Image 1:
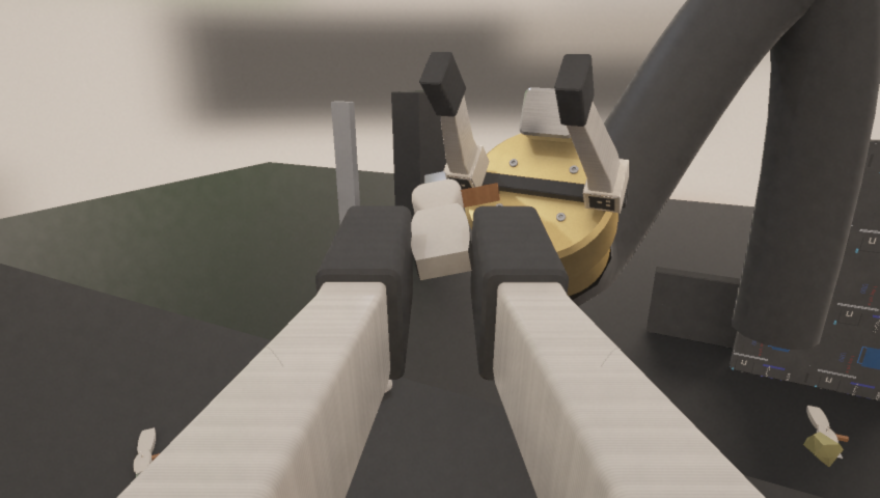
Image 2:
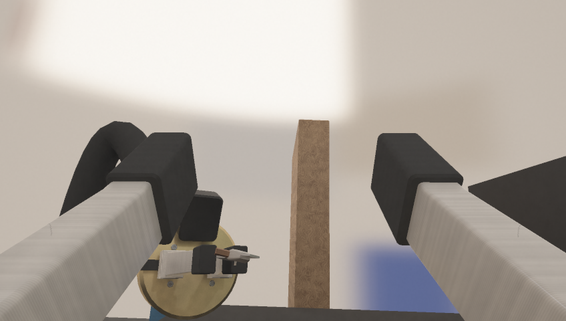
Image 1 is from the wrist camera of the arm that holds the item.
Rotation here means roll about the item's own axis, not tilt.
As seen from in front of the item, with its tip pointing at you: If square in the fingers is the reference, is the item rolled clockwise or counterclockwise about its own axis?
clockwise
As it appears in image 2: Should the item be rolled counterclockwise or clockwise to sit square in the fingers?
counterclockwise
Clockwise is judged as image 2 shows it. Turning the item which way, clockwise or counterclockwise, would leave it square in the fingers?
counterclockwise
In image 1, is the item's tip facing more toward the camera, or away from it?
away
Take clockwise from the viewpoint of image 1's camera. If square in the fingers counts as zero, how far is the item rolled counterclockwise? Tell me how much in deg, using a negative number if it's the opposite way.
11.0
